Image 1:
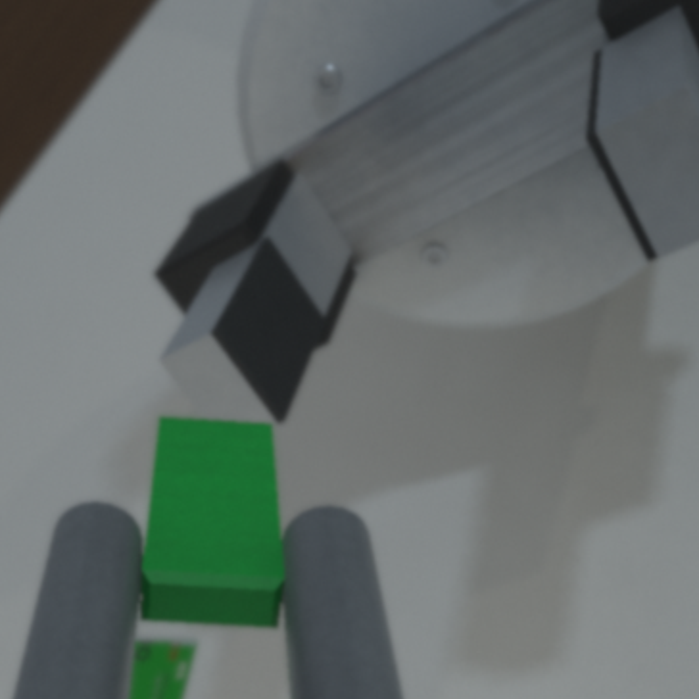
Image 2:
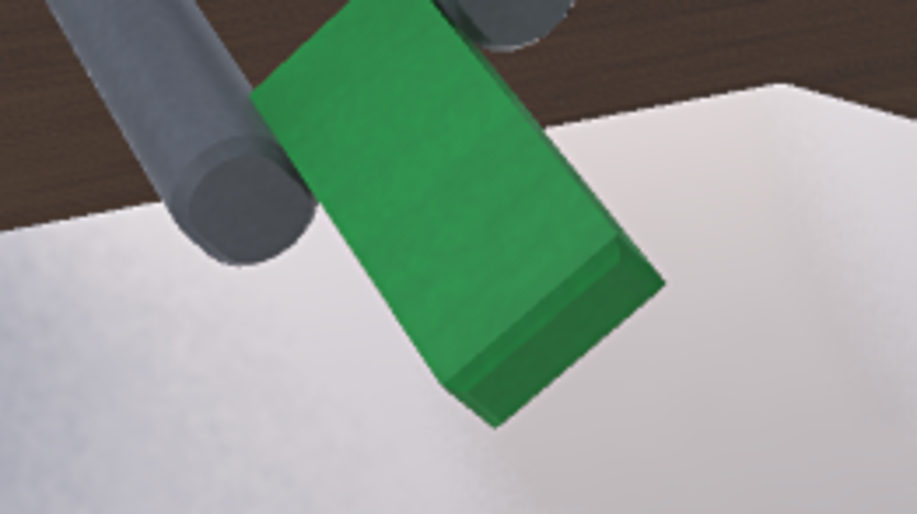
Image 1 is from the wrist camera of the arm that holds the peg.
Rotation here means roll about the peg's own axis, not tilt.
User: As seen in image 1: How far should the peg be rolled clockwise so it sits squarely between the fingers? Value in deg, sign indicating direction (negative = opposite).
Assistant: -3
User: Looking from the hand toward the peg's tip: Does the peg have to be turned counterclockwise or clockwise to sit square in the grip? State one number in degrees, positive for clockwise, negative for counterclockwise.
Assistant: -3
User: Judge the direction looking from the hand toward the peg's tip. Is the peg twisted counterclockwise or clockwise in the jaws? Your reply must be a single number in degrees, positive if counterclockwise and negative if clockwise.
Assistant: -3
